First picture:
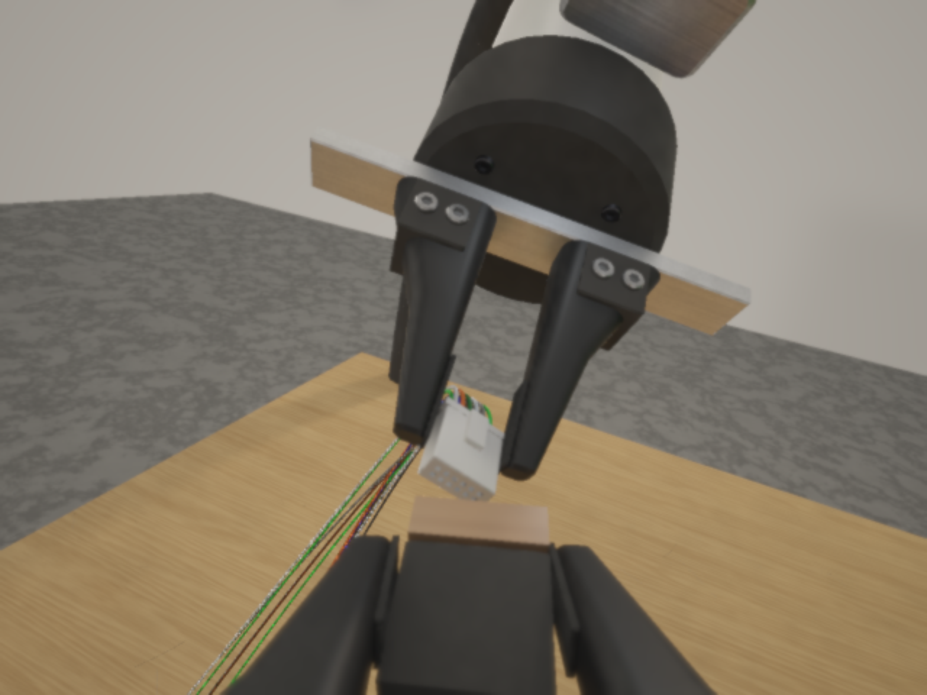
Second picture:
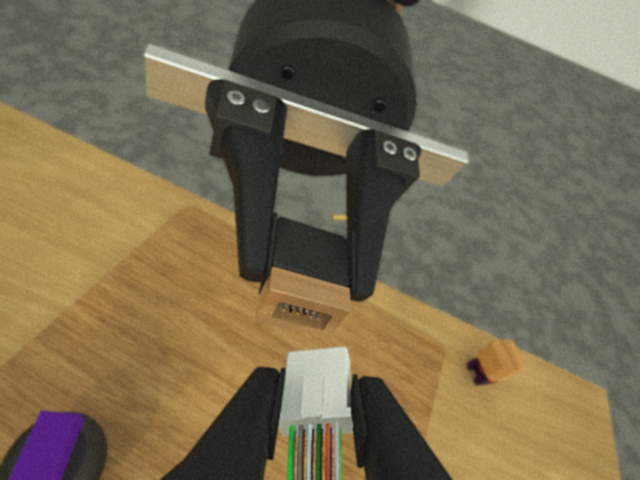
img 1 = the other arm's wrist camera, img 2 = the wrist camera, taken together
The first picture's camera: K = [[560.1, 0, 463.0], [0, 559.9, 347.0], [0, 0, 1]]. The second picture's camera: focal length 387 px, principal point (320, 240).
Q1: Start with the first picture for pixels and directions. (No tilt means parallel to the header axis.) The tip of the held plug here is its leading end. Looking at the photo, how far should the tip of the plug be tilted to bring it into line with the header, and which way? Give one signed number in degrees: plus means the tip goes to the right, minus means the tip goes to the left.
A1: 3°
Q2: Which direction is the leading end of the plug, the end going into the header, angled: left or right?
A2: left
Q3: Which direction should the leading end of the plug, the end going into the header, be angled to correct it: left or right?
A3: right
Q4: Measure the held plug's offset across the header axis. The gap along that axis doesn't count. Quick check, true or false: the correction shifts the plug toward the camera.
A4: True
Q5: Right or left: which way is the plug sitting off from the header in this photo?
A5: left
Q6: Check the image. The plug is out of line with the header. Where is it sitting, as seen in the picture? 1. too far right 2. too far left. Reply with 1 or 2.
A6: 2
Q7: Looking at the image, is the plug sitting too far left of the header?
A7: Yes
